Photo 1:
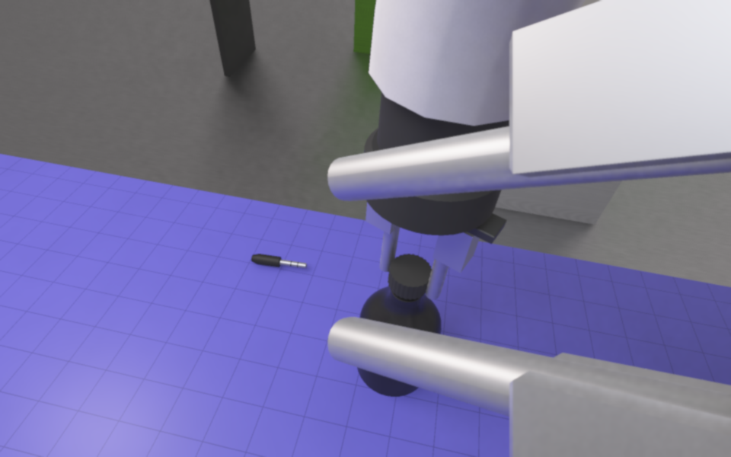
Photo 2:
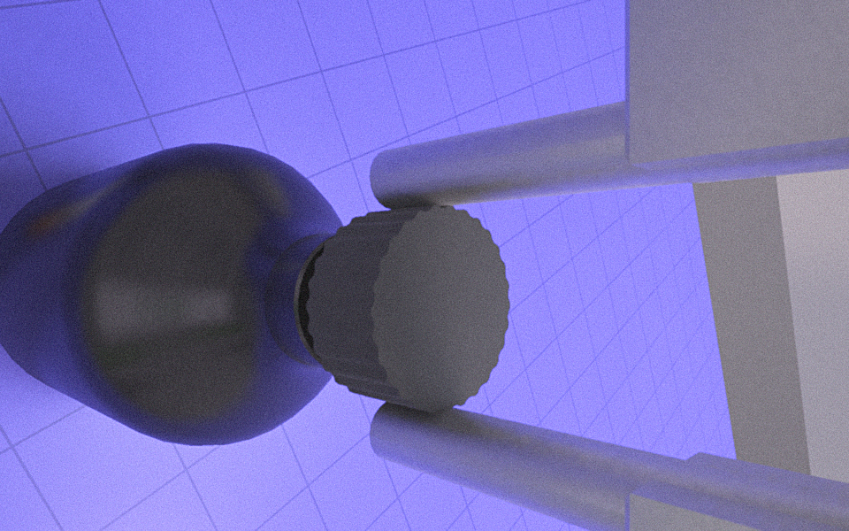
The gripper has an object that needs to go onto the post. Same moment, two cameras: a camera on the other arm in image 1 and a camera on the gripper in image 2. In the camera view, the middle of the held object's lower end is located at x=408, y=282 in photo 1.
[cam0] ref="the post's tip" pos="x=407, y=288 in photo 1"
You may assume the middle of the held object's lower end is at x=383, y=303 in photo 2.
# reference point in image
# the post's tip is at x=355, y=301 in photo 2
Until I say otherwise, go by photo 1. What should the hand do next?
It's lined up and straight, so slide it straight on.
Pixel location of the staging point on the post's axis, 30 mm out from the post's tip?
x=412, y=262
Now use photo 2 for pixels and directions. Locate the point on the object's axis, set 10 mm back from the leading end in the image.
x=427, y=306
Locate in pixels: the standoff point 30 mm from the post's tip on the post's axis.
x=492, y=311
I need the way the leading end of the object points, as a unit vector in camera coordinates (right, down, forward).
[-0.72, 0.00, 0.70]
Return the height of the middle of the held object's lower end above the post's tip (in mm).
7.5
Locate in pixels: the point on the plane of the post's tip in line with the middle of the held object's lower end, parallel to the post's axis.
x=355, y=301
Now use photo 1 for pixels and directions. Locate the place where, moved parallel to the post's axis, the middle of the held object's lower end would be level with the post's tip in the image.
x=407, y=288
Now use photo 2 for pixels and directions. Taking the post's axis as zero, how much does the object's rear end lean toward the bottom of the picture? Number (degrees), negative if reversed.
0.0
